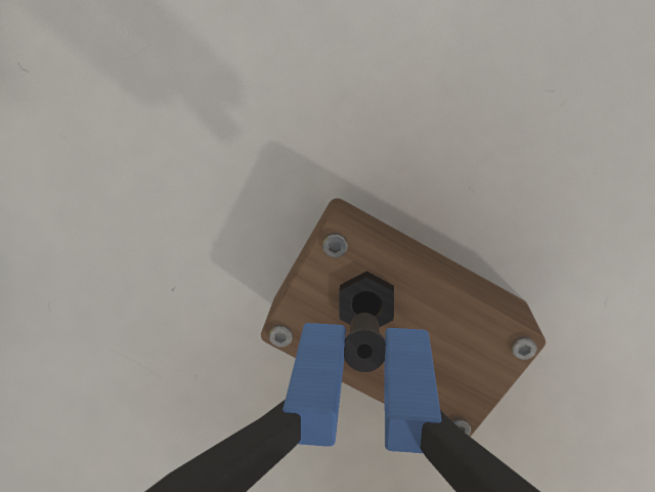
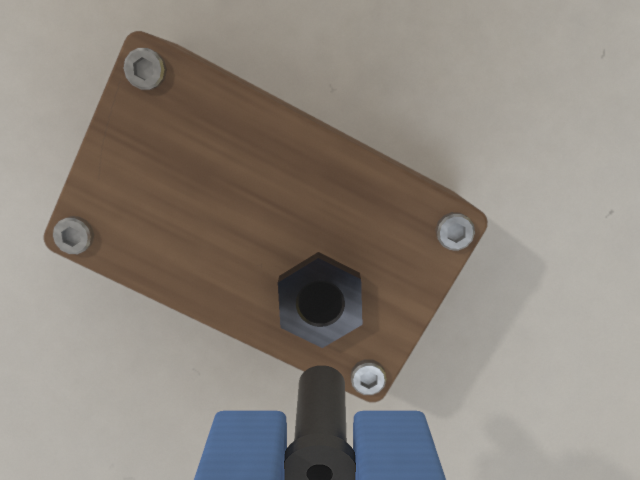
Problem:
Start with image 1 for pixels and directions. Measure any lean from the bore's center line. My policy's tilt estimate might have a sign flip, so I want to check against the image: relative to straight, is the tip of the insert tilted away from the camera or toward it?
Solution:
The tip is tilted away from the camera.
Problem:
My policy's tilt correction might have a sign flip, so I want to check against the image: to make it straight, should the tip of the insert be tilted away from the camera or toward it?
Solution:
The tip should be tilted toward the camera.
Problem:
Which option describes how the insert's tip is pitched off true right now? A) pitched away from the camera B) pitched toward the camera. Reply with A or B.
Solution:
A
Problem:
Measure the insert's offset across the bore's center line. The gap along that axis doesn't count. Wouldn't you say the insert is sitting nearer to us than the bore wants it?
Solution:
Yes
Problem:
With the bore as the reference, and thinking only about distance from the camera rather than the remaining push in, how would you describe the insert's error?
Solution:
Closer to the camera than the target
